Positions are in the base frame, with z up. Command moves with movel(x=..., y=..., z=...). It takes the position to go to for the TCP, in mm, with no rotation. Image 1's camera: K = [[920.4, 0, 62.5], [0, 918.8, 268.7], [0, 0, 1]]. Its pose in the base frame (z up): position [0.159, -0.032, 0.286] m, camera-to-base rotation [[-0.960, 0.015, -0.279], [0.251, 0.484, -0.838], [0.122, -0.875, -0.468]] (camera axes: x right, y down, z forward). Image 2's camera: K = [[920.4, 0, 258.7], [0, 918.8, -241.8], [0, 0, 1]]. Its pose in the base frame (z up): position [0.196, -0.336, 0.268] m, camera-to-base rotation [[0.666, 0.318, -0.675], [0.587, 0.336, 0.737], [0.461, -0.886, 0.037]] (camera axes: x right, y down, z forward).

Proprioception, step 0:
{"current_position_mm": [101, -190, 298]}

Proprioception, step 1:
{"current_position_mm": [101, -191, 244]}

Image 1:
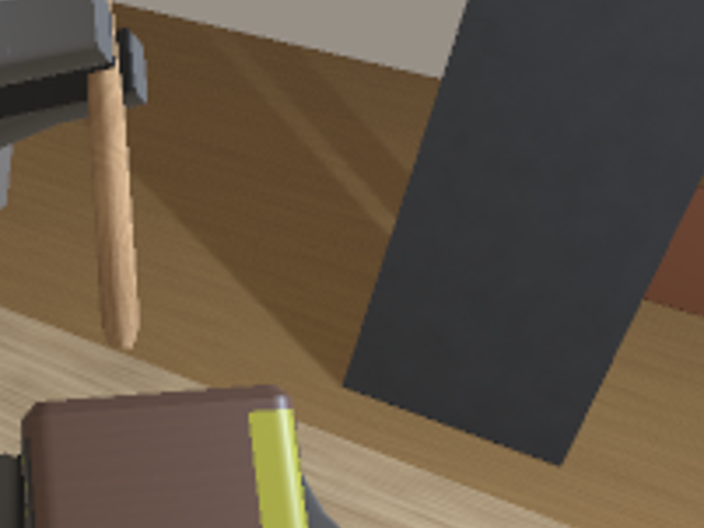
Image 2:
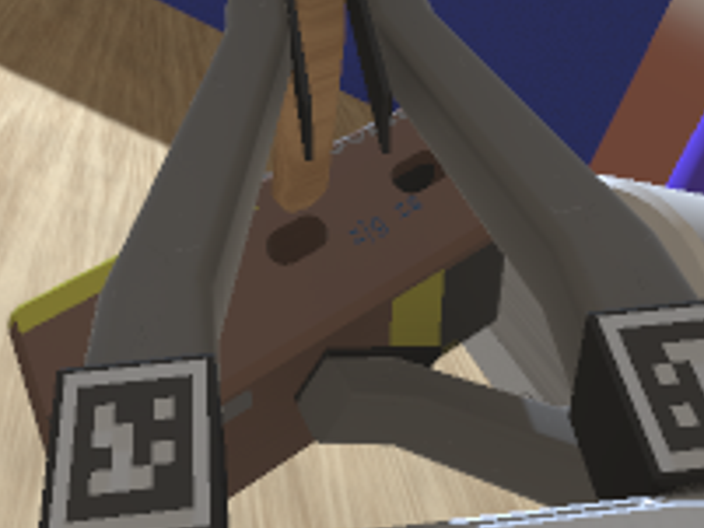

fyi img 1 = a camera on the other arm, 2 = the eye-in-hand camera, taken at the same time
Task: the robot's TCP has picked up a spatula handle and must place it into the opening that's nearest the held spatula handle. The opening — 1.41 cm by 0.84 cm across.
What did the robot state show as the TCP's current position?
[101, -191, 244]
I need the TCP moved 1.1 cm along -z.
movel(x=101, y=-191, z=233)
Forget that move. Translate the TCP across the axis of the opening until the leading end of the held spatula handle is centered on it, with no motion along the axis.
movel(x=101, y=-192, z=243)
